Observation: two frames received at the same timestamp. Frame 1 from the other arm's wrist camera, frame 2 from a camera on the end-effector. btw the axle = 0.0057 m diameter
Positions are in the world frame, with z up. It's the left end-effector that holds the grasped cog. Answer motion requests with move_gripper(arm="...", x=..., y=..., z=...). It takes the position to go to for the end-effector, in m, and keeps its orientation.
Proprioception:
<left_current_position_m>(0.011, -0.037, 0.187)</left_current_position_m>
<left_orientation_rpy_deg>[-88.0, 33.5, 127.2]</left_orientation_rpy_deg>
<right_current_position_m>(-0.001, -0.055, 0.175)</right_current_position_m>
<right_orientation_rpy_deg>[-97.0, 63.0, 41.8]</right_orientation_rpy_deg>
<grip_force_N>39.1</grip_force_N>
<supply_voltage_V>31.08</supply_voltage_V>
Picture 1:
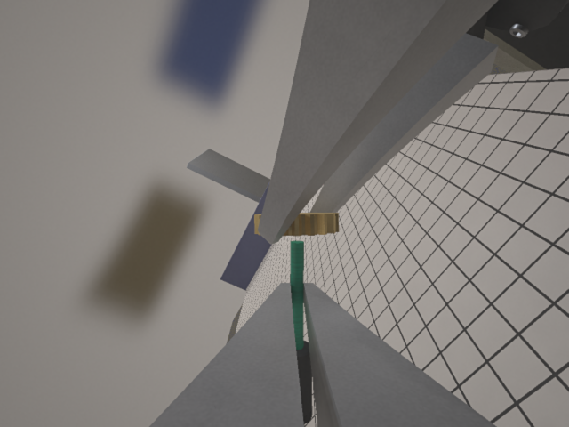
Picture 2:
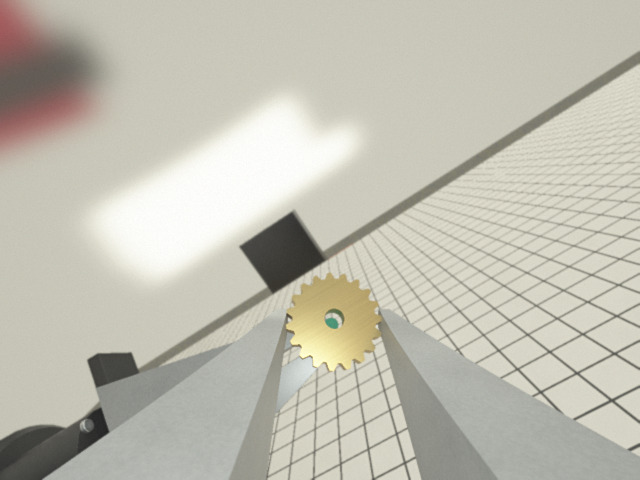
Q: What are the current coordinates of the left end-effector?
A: (0.011, -0.037, 0.187)
